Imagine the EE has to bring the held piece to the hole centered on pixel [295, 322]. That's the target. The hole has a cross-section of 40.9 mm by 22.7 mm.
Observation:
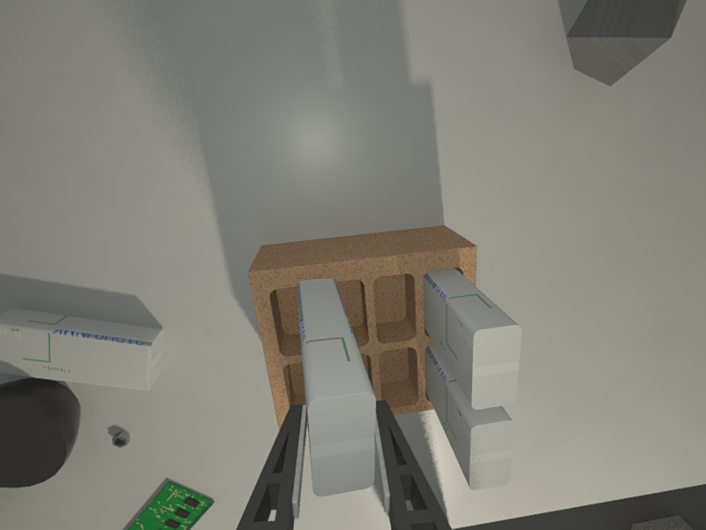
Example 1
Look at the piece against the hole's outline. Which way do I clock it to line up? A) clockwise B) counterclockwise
B

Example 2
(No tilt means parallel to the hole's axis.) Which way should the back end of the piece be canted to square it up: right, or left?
It should be canted left.

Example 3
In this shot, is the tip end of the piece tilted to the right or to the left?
It's tilted to the left.

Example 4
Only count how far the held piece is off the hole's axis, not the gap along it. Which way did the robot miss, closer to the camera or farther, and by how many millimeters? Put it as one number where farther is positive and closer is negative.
-9.6 mm

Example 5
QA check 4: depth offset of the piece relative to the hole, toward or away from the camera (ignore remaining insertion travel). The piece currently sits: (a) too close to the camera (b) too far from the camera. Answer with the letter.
a

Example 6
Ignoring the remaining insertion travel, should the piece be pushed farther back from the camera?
Yes.

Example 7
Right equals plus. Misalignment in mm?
11.4 mm

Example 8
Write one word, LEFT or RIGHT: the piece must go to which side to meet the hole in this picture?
LEFT

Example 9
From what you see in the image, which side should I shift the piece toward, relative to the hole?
The left
